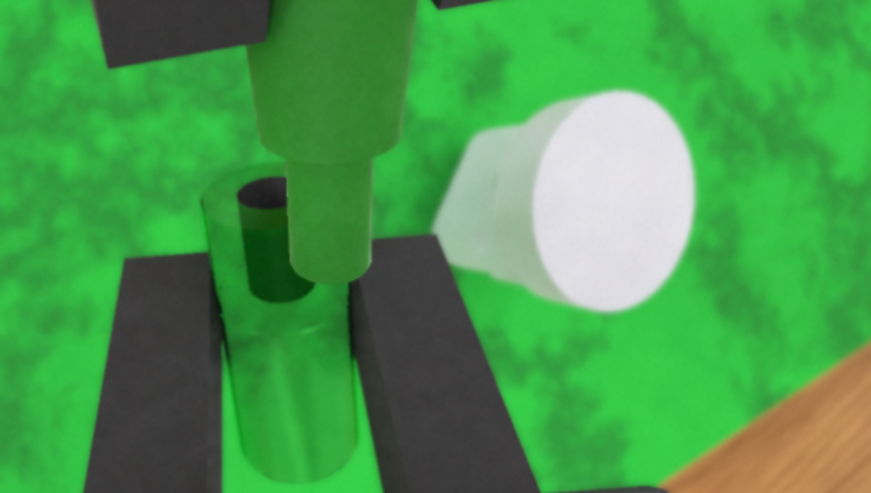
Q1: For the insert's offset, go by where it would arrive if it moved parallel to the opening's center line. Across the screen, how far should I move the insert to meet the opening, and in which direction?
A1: 6.0 mm to the left

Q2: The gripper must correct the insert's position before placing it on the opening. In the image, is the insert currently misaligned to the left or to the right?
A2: To the right

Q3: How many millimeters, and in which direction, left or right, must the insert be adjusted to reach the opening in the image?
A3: 6.0 mm, left

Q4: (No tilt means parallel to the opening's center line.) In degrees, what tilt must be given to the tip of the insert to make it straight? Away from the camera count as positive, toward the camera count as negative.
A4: -2°

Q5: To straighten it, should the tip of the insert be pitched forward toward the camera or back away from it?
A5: The tip should be pitched forward toward the camera.

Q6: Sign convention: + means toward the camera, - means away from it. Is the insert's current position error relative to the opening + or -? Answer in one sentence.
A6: The error is +.

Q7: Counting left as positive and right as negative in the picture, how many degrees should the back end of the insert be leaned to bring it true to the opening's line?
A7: 3°

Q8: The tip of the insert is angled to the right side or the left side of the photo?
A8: It is angled to the left side.

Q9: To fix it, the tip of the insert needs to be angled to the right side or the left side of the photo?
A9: It needs to be angled to the right side.
